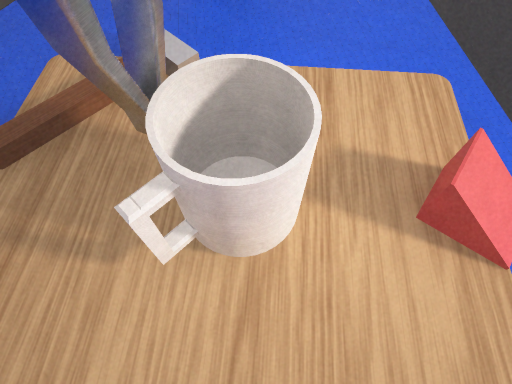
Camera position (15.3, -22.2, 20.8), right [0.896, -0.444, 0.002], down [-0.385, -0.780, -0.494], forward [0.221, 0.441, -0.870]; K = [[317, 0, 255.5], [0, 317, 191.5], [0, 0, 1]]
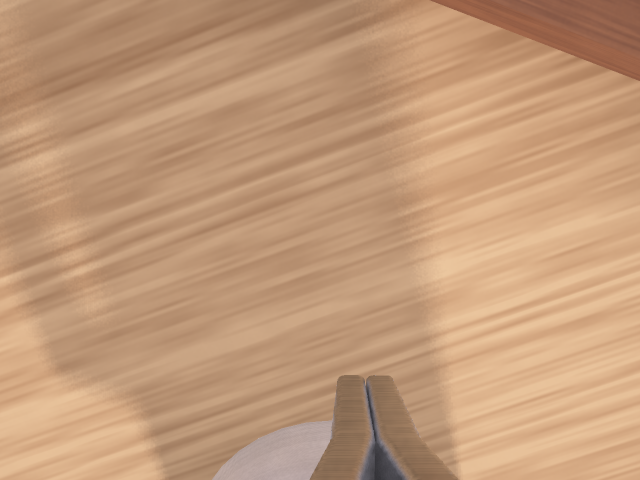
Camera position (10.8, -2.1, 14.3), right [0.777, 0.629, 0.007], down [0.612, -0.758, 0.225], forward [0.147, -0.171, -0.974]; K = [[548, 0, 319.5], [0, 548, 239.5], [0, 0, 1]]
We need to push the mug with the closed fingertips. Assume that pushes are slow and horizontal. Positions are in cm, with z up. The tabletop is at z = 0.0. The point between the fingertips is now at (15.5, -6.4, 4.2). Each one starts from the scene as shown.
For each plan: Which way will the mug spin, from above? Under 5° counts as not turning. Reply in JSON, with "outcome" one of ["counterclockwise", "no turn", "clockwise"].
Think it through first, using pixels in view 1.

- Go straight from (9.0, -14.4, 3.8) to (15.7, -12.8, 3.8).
Center of mass: (232, 178)
Path: (84, 280) to (192, 206)
The line of the push goes through the center of mass.
That leaves almost no lever to turn it.
Answer: {"outcome": "no turn"}

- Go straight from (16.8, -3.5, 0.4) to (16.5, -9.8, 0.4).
Center of mass: (232, 178)
Path: (172, 131) to (196, 190)
Looking along the push, its line passes 2.2 cm right of the center of mass.
Pushing on the right turns it counterclockwise.
Answer: {"outcome": "counterclockwise"}

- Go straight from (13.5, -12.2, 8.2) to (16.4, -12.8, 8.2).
Center of mass: (232, 178)
Path: (127, 173) to (191, 160)
Looking along the push, its line passes 1.2 cm right of the center of mass.
Pushing on the right turns it counterclockwise.
Answer: {"outcome": "counterclockwise"}

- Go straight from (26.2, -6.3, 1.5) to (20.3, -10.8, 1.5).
Center of mass: (232, 178)
Path: (288, 106) to (248, 174)
The line of the push goes through the center of mass.
That leaves almost no lever to turn it.
Answer: {"outcome": "no turn"}
